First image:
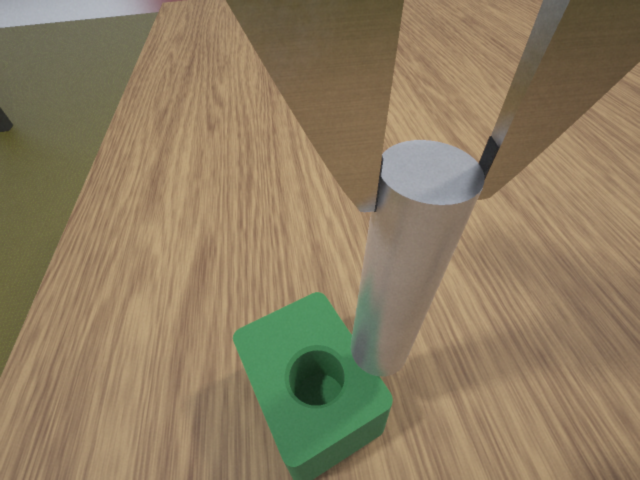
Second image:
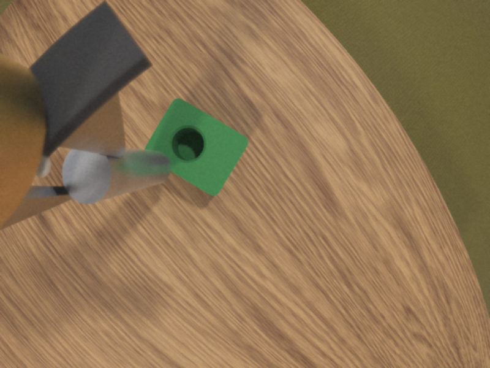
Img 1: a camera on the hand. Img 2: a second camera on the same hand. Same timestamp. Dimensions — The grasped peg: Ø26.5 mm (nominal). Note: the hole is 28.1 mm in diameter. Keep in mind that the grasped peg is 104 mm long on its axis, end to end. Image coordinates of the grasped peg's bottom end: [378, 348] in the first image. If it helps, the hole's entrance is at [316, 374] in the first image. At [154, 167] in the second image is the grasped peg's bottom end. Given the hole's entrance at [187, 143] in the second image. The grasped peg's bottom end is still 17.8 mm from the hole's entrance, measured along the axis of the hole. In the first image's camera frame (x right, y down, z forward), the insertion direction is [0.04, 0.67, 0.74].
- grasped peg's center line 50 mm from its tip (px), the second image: [130, 169]
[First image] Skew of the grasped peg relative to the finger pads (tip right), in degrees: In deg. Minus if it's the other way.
-3
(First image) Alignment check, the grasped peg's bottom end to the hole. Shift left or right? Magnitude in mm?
left, 30 mm
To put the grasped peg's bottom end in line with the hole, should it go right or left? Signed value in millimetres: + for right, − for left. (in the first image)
-30
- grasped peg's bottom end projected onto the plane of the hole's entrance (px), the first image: [376, 364]
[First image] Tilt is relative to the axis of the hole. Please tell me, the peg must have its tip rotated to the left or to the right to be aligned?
To the right.
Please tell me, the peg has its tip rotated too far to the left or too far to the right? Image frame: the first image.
Too far to the left.
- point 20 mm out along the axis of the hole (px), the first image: [314, 357]
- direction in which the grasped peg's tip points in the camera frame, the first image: [-0.01, 0.66, 0.75]
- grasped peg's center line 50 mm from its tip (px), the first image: [396, 288]
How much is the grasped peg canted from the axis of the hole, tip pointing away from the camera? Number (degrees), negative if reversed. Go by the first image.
+1
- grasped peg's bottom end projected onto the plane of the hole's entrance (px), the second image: [160, 167]
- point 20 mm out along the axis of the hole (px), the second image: [183, 142]
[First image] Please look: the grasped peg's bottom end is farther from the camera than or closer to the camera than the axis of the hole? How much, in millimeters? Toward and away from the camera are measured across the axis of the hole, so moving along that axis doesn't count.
farther, 7 mm
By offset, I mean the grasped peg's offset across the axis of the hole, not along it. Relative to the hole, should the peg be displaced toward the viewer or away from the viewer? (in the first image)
Toward the viewer
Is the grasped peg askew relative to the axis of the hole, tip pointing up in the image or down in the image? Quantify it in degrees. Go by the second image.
up, 1°
